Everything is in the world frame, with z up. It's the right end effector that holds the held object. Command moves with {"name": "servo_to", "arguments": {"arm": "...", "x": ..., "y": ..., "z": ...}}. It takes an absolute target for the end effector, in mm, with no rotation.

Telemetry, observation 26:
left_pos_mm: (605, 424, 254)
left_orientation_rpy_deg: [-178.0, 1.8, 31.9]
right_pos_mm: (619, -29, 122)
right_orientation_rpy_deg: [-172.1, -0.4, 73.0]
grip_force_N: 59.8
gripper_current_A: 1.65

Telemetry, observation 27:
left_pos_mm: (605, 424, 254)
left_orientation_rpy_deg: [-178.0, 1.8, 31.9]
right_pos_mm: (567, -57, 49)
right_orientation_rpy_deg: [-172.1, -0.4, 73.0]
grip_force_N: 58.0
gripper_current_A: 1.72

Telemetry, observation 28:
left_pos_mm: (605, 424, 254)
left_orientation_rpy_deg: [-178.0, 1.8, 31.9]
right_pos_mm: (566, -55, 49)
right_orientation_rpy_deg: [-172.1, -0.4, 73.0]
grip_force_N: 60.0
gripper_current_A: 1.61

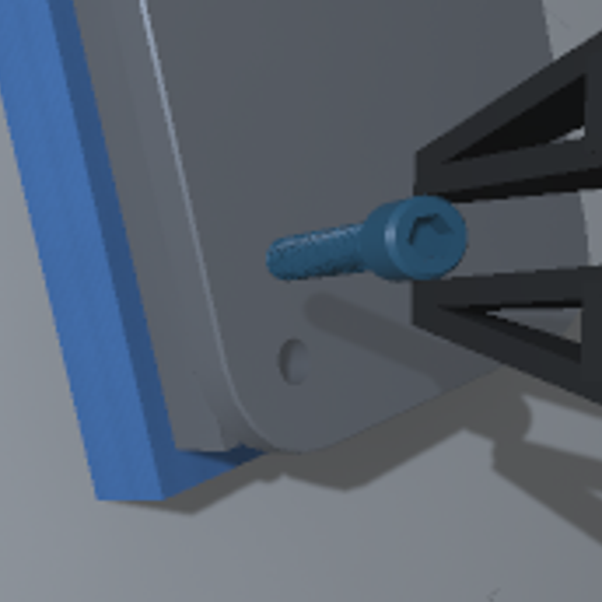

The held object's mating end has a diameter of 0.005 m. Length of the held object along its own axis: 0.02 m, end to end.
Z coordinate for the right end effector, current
49
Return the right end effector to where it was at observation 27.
{"name": "servo_to", "arguments": {"arm": "right", "x": 567, "y": -57, "z": 49}}
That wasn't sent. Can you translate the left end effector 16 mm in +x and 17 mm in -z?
{"name": "servo_to", "arguments": {"arm": "left", "x": 621, "y": 424, "z": 237}}
